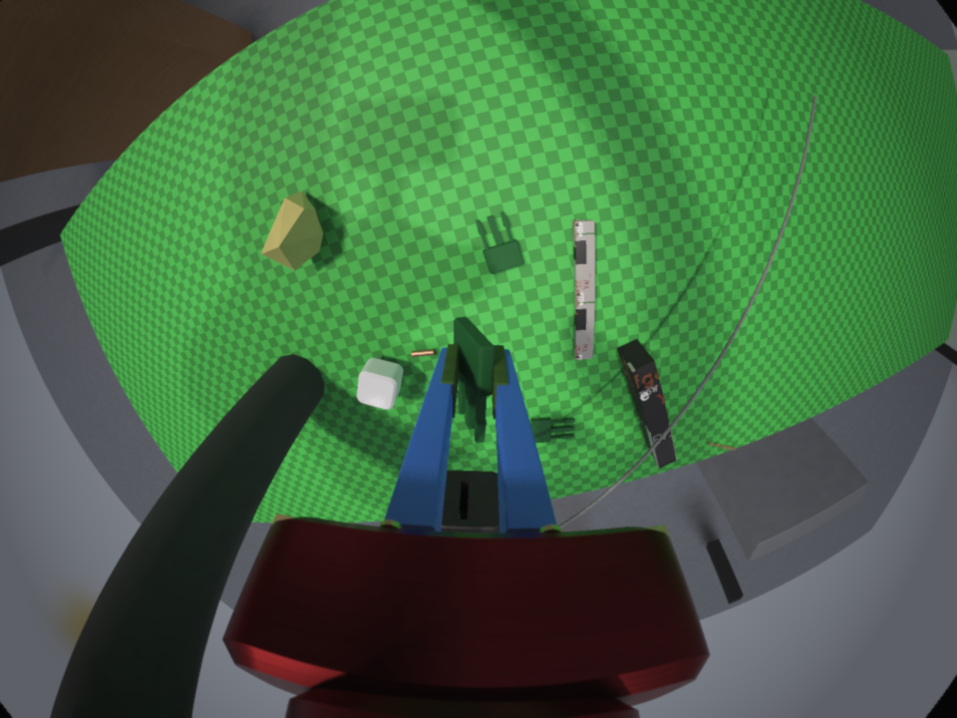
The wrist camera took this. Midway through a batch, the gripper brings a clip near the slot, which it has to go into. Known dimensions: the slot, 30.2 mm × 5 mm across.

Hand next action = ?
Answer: Roll the clip 22° clockwise, as seen from its tail end. Move the clip 3 mm left and 1 mm toward the camera. Then slide it straight in.
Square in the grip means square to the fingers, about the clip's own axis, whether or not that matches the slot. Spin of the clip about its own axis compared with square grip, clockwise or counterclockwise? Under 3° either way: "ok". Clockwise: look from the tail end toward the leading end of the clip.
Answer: counterclockwise
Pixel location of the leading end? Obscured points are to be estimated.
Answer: x=470, y=425
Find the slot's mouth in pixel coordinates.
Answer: x=463, y=499
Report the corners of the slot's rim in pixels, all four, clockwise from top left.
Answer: x=460, y=480, x=468, y=481, x=467, y=519, x=458, y=519
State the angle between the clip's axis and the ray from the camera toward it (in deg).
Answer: 51
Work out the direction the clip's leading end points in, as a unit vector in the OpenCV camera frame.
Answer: [-0.02, 0.89, 0.47]
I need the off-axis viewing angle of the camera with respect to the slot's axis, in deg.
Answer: 39
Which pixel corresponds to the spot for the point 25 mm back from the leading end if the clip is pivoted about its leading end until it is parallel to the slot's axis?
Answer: x=471, y=383
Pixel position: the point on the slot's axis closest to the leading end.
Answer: x=464, y=426
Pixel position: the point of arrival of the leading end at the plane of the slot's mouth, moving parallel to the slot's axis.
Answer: x=469, y=498
